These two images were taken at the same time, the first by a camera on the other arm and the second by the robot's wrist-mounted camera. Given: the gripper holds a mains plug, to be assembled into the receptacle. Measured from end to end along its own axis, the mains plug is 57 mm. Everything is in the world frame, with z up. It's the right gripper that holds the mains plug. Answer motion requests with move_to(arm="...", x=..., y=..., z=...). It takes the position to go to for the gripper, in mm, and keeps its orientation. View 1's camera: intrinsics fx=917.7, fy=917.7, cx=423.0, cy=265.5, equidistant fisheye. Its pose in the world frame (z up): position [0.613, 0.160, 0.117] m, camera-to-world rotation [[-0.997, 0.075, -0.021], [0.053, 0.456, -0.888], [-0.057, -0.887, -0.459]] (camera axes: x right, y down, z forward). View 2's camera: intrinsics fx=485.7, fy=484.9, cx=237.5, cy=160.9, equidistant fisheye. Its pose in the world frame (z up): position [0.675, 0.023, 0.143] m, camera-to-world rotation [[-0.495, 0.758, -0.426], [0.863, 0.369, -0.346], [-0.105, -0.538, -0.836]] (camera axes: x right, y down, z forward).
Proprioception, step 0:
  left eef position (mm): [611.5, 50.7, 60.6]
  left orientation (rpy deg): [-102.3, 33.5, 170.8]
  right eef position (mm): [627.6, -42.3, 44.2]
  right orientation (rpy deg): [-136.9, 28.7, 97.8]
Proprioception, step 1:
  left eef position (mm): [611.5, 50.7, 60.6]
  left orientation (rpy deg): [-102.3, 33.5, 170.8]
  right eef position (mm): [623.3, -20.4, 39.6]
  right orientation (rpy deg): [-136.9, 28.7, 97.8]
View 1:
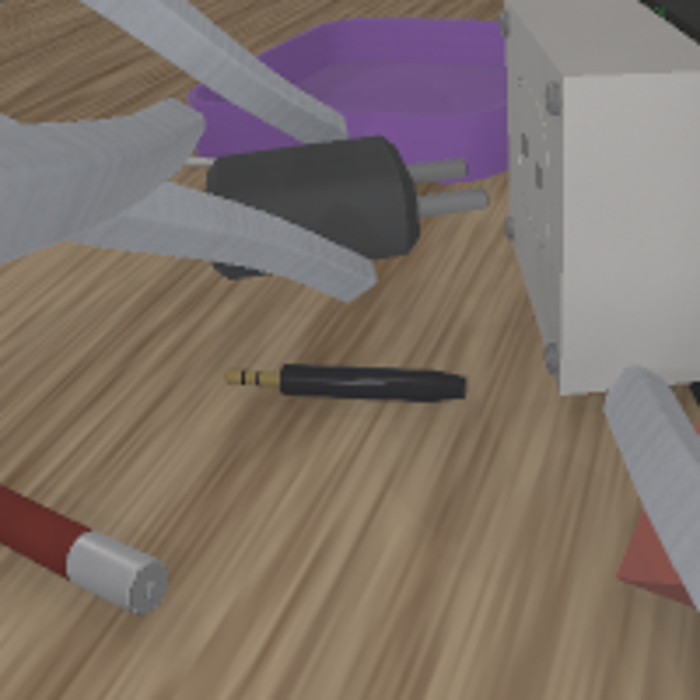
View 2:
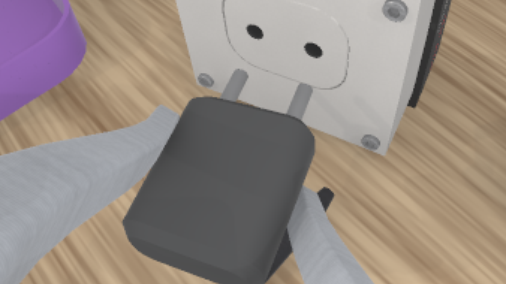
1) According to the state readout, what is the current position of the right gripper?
[623.3, -20.4, 39.6]
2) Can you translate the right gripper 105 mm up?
move_to(arm="right", x=623.3, y=-20.4, z=144.6)
